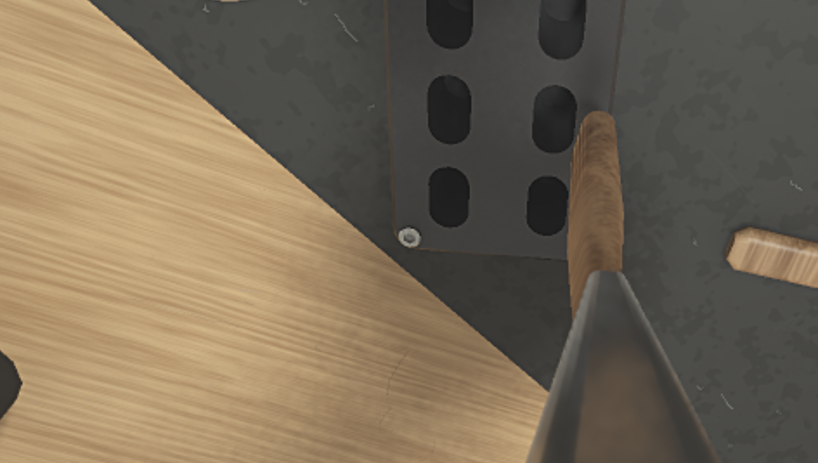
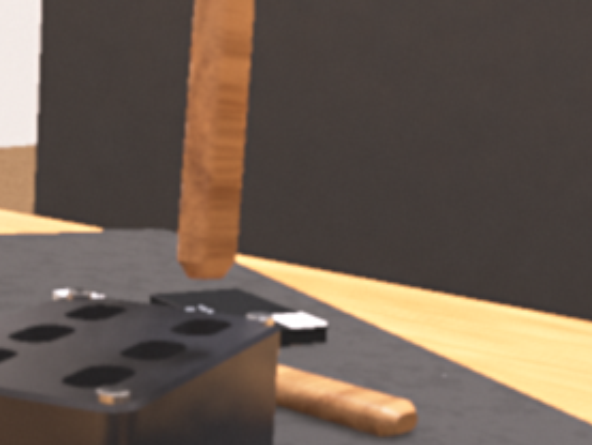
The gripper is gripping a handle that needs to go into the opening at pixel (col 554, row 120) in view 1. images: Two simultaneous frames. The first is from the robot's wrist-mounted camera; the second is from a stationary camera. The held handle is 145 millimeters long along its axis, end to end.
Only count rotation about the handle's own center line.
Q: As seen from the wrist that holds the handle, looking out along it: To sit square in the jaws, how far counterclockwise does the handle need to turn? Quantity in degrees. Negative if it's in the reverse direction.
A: 14
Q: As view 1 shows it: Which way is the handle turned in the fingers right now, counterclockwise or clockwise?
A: clockwise
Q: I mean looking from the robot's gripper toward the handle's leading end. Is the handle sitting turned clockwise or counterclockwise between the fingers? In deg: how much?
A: 14° clockwise
